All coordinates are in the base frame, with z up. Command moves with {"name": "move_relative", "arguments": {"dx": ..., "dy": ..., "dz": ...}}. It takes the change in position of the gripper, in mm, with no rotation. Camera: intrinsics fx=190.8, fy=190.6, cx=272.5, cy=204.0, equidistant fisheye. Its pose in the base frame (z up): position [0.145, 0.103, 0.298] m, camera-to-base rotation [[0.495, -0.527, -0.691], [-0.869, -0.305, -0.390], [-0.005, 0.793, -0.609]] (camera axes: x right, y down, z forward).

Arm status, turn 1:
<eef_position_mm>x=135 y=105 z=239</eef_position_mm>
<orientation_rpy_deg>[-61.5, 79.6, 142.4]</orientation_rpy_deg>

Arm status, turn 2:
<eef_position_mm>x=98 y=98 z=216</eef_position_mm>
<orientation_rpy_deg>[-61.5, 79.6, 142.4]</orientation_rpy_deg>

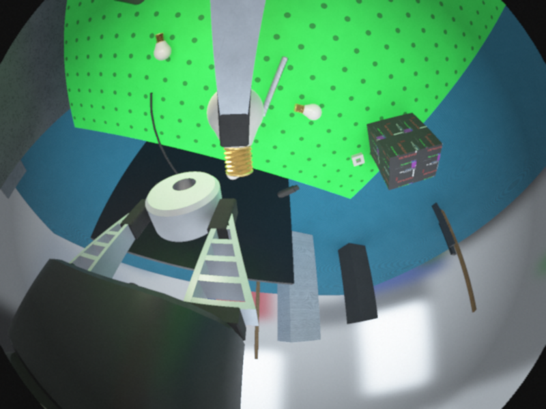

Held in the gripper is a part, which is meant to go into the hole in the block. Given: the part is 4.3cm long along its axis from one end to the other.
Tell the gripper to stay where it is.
{"name": "move_relative", "arguments": {"dx": 0, "dy": 0, "dz": 0}}

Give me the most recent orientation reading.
[-61.5, 79.6, 142.4]
